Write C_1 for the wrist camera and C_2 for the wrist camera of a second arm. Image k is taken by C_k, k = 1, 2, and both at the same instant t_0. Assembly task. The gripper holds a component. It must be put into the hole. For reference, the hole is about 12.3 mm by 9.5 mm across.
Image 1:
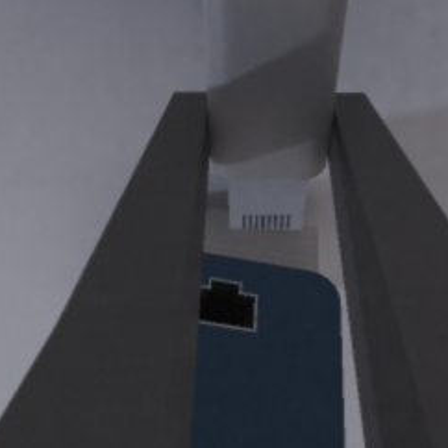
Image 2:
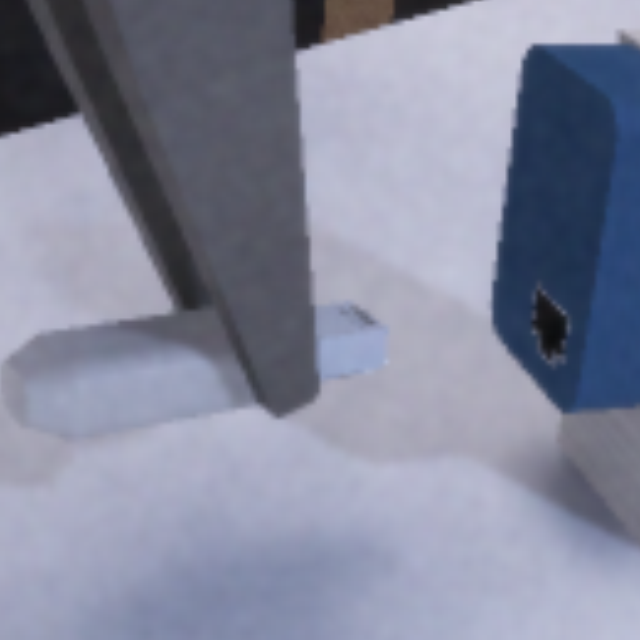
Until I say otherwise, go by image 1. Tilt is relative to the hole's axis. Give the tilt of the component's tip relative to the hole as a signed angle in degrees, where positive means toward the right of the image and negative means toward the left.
+12°
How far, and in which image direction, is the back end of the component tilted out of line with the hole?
12° to the left
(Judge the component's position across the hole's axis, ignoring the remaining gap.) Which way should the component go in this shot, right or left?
It should go left.
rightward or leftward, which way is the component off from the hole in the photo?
rightward
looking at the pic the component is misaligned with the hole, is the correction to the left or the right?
to the left
